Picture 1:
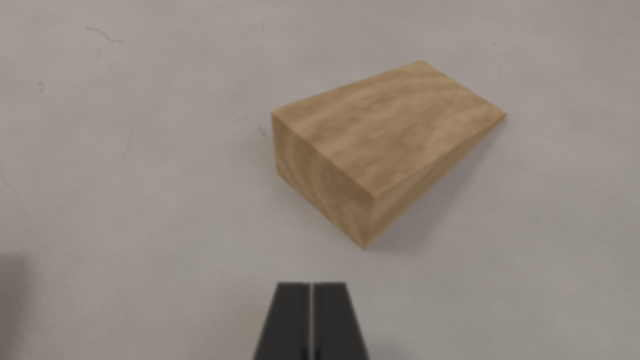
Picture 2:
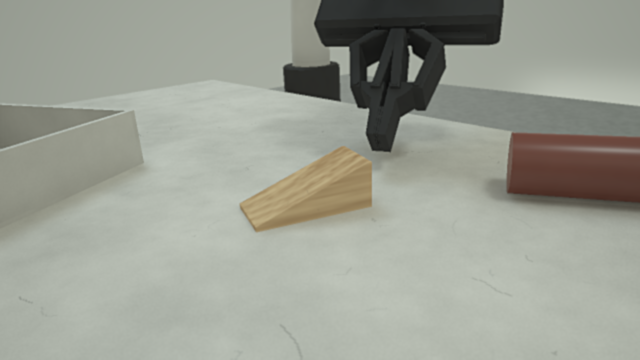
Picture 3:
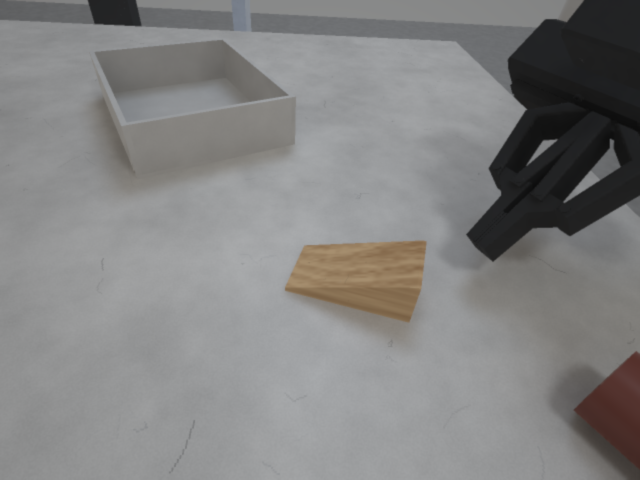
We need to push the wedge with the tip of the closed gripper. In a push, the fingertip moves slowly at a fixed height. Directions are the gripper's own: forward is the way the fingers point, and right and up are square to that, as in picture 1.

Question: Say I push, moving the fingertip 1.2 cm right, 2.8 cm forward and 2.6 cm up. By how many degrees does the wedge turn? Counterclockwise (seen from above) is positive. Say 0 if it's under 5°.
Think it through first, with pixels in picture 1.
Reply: The push goes from (311, 335) to (362, 181).
In picture 1, it goes mostly up.
The center of mass is at (380, 142). Projected to the push's height, it's at (385, 114).
The push's line passes through the center of mass.
Pushing up, through the center of mass, slides it with almost no turn.
Answer: 0

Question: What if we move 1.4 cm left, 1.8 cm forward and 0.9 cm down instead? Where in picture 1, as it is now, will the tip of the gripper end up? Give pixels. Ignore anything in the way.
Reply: (254, 331)
